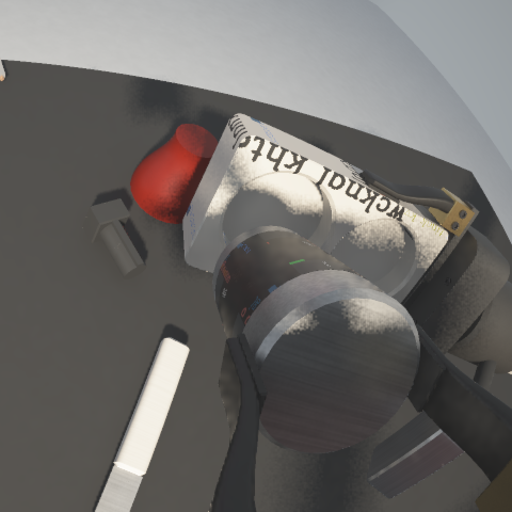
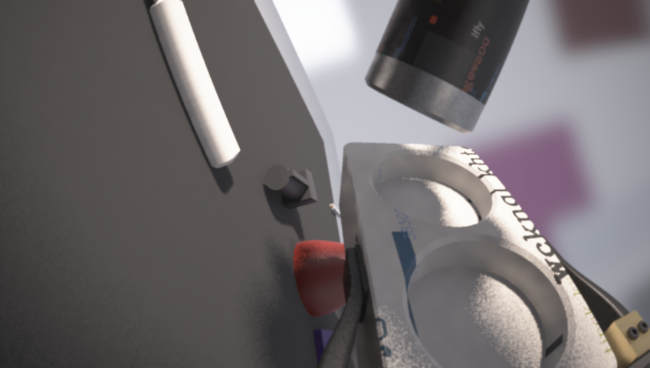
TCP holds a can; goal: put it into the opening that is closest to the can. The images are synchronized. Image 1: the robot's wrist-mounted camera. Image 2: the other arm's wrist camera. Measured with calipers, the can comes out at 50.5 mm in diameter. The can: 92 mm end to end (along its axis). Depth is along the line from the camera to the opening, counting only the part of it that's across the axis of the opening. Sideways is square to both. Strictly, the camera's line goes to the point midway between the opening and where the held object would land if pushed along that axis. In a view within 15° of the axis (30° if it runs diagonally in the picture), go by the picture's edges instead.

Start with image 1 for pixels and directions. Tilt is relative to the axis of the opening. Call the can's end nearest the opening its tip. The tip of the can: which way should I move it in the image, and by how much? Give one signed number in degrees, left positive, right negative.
-9°

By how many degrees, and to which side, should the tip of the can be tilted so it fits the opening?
9° to the right

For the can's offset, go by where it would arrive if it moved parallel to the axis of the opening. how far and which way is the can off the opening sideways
14.4 mm left

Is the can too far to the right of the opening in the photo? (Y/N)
N

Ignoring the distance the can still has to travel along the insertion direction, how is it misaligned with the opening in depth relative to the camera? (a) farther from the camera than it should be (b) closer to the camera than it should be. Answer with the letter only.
a

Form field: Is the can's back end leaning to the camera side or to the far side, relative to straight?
The back end leans 19° to the camera side.
